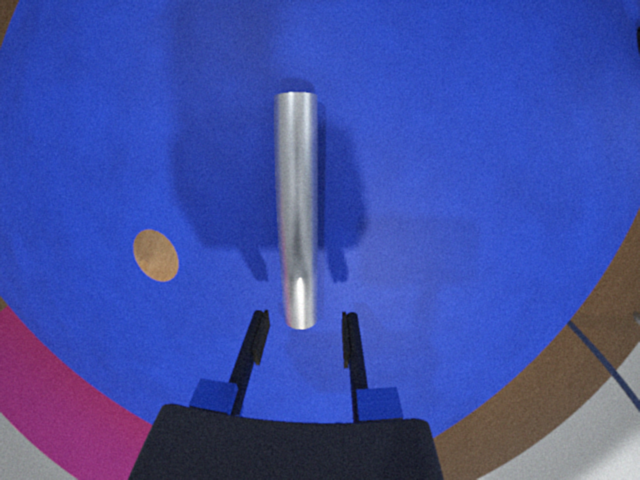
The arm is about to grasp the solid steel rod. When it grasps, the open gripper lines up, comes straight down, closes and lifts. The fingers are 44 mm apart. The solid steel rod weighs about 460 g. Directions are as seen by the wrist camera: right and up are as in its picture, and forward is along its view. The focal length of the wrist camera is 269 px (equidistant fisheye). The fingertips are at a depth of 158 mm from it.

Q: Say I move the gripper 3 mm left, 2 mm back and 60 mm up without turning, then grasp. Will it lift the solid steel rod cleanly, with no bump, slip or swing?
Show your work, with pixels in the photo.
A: Open fingertips: (262, 218) and (336, 218)
Their height above the table: 10 mm
Way in: clear.
The fingers overlap it by 14 mm from their tips.
Width at the pads: 22 mm
Once gripped, the pads press on it head-on.
Weight: about 460 g
Center of mass: (297, 220), 1 mm horizontally from the middle of where it's gripped
The pads can hold that.
Answer: Yes

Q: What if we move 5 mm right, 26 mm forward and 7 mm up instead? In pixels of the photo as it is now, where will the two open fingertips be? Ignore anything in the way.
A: (283, 298) and (346, 298)

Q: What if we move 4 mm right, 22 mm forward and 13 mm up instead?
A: (280, 290) and (345, 290)
